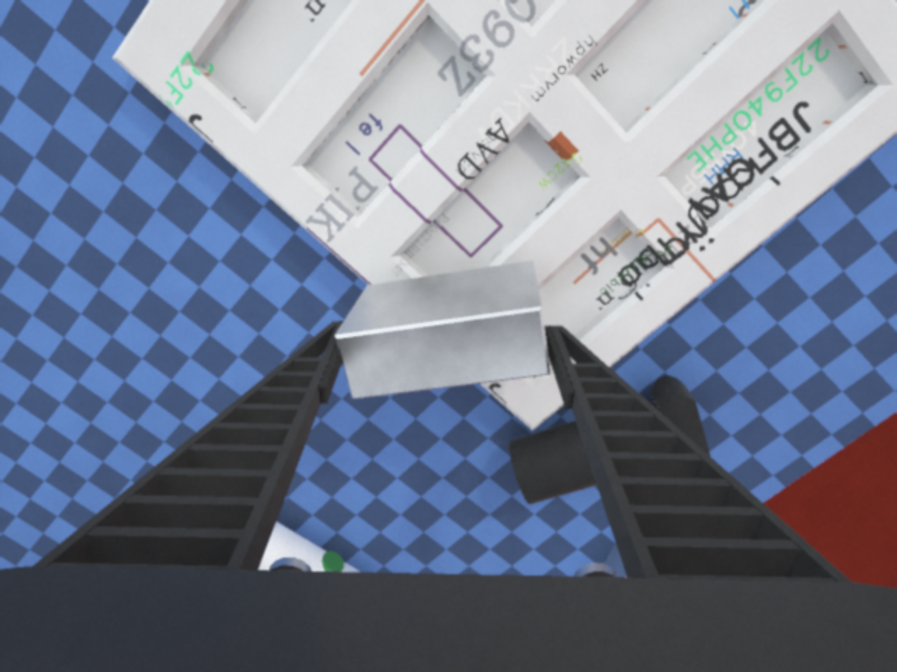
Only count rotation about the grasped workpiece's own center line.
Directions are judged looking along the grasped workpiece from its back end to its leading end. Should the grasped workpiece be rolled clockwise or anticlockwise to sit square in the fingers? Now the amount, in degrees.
11° clockwise
